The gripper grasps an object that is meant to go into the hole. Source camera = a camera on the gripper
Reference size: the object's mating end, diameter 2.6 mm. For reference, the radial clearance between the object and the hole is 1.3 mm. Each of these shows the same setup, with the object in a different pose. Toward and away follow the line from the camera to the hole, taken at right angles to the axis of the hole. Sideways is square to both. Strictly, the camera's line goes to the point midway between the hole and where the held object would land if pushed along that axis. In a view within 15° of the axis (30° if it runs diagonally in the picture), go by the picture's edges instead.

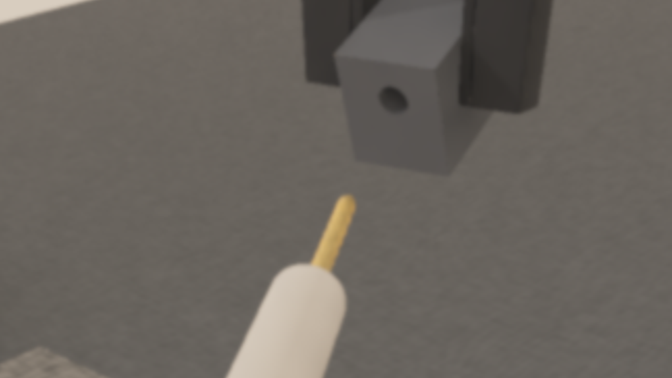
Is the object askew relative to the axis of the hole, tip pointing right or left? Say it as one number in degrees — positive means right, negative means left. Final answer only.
-5
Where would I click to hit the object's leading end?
(350, 196)
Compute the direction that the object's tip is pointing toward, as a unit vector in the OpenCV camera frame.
[0.01, -0.51, 0.86]

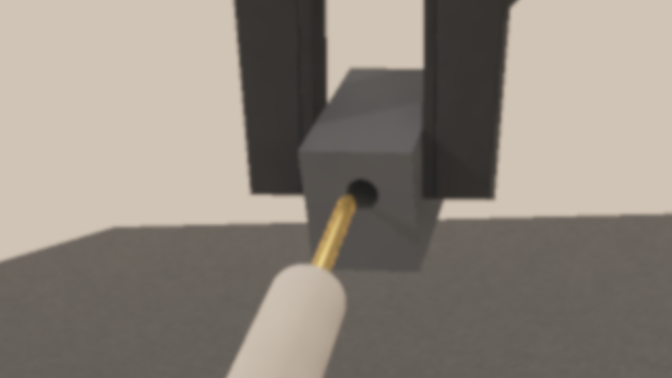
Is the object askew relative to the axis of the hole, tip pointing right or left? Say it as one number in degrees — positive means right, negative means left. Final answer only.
-2
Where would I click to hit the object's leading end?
(350, 196)
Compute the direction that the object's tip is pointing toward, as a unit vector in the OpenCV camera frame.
[0.01, -0.51, 0.86]

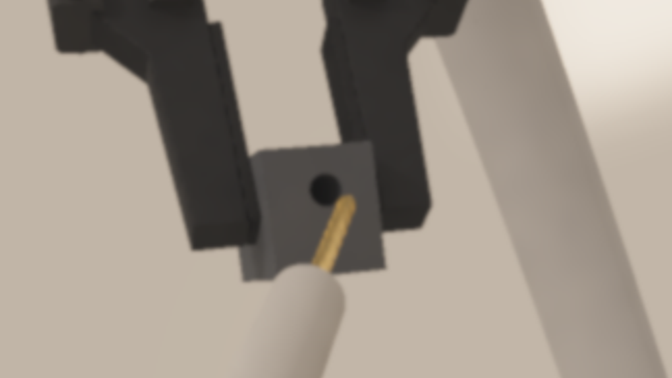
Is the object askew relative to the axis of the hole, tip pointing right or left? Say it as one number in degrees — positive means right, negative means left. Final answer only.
20
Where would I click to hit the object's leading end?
(350, 196)
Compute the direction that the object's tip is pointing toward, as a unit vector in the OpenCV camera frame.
[0.01, -0.51, 0.86]

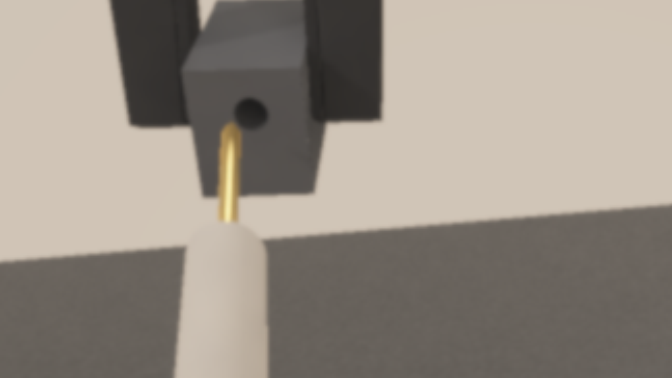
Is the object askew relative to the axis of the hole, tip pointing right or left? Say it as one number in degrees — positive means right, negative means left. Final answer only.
-7
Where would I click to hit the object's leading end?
(231, 122)
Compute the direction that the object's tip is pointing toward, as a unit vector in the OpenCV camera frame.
[-0.17, -0.62, 0.77]

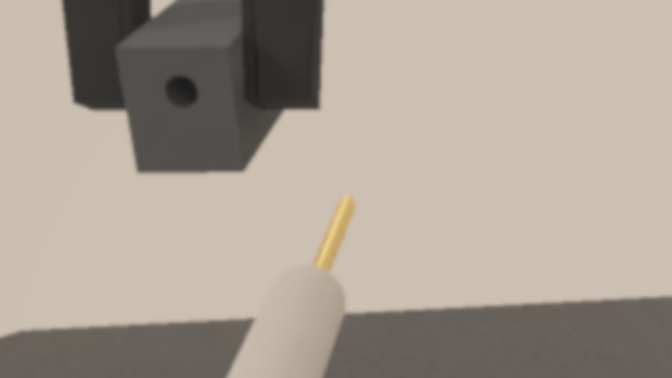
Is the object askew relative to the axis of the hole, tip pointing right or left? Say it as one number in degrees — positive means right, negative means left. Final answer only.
0
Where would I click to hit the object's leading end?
(350, 196)
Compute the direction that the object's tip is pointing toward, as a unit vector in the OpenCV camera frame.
[0.01, -0.51, 0.86]

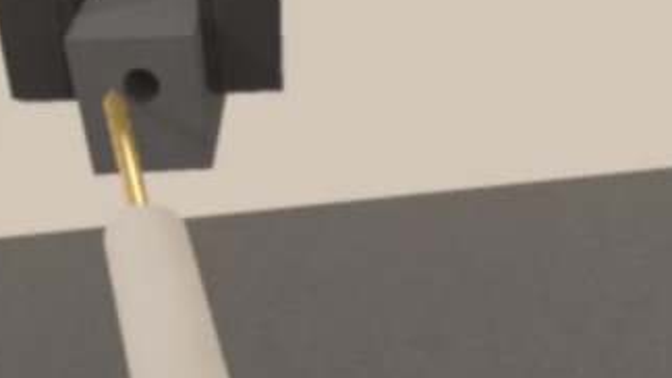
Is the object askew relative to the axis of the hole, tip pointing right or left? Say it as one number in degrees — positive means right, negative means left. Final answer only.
-14
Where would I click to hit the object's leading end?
(111, 89)
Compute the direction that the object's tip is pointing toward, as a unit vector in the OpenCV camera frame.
[-0.34, -0.65, 0.68]
